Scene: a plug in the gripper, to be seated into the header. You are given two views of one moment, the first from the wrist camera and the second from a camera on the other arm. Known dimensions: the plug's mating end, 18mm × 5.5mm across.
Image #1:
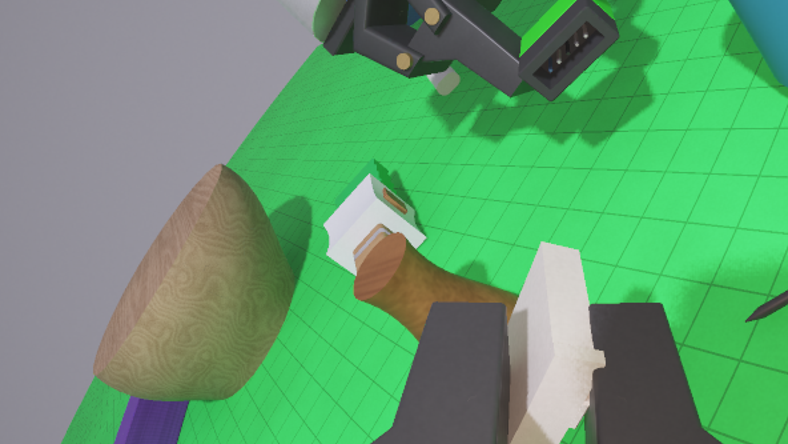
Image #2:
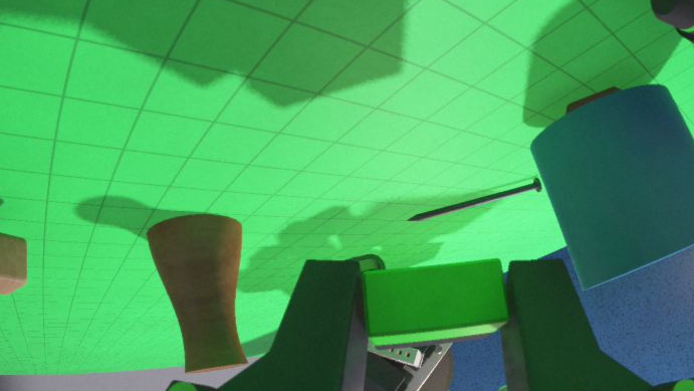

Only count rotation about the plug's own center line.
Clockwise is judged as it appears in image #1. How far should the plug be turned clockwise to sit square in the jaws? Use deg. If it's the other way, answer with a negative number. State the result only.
-19

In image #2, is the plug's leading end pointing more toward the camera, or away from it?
toward

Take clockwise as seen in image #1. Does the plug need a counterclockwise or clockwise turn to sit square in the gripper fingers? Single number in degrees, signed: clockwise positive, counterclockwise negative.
-19

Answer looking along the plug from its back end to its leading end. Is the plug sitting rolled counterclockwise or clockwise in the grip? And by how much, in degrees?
clockwise, 19 degrees

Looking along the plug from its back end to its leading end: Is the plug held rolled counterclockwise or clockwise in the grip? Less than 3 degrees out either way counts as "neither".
clockwise
